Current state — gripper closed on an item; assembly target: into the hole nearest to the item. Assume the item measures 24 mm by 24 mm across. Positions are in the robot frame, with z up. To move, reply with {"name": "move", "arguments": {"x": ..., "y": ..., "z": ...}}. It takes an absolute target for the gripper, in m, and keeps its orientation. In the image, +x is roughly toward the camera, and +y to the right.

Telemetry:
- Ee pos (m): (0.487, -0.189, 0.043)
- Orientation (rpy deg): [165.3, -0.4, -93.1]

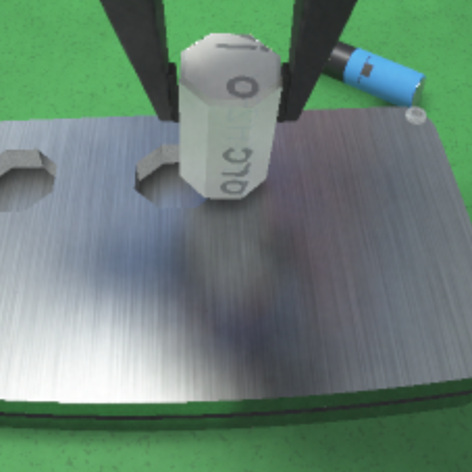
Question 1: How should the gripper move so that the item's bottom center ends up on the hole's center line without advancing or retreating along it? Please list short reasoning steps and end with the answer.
Now at (0.487, -0.189, 0.043)
Move by (0.000, -0.013, 0.000)
x: 0.487 + 0.000 = 0.487
y: -0.189 - 0.013 = -0.202
z: 0.043 + 0.000 = 0.043
Answer: {"name": "move", "arguments": {"x": 0.487, "y": -0.202, "z": 0.043}}
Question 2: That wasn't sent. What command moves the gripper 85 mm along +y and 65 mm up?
{"name": "move", "arguments": {"x": 0.487, "y": -0.104, "z": 0.108}}
